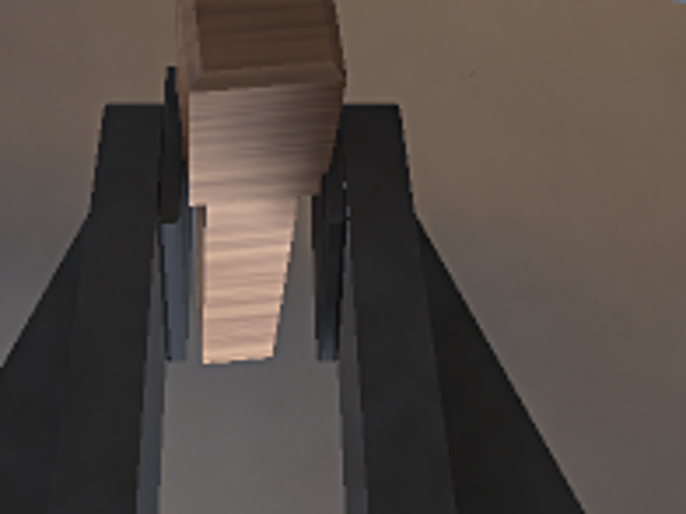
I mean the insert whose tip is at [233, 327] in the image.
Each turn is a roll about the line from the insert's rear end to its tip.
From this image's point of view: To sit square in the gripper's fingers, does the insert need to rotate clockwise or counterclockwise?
Clockwise
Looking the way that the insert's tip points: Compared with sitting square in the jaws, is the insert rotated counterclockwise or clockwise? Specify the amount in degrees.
Counterclockwise, 6.4 degrees
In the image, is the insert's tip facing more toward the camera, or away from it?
Away
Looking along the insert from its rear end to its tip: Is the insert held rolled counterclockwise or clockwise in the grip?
Counterclockwise
